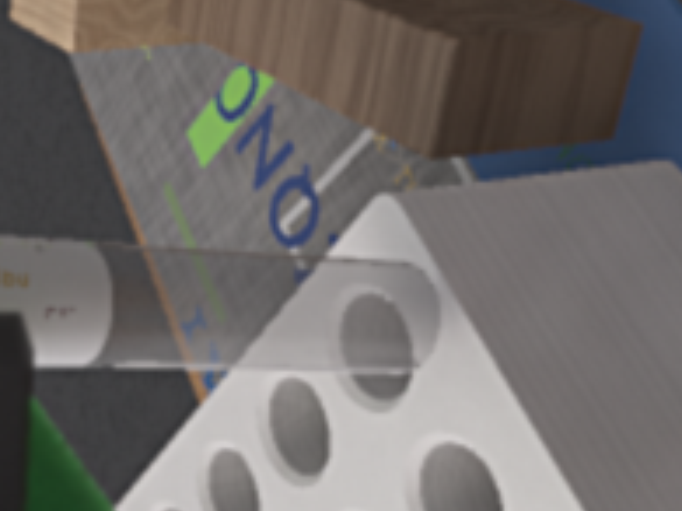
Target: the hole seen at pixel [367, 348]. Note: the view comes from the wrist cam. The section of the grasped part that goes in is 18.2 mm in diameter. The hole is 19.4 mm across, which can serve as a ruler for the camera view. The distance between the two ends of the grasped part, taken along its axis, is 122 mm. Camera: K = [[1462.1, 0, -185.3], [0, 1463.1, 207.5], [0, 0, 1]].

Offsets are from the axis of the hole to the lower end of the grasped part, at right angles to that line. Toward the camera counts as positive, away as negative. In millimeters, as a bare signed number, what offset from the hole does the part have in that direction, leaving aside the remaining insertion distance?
21.5

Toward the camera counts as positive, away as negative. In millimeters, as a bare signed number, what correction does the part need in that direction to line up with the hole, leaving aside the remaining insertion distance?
-21.5

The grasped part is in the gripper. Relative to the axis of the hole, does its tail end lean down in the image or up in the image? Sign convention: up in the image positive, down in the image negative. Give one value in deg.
9

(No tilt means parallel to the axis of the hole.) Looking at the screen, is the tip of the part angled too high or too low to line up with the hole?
Too low

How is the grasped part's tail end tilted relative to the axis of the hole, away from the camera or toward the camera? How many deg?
Toward, 4 deg

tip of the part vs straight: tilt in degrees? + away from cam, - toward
+4°

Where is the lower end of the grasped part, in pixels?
(403, 317)

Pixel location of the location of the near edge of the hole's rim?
(404, 342)

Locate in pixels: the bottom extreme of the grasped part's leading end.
(407, 367)

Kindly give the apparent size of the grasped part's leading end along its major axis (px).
101 px

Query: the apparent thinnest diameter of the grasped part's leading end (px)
74 px

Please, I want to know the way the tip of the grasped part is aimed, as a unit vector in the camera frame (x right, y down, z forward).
[0.93, 0.06, 0.36]

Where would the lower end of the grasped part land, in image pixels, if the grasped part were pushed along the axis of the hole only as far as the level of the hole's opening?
(447, 310)

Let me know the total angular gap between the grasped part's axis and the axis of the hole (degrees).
10 deg
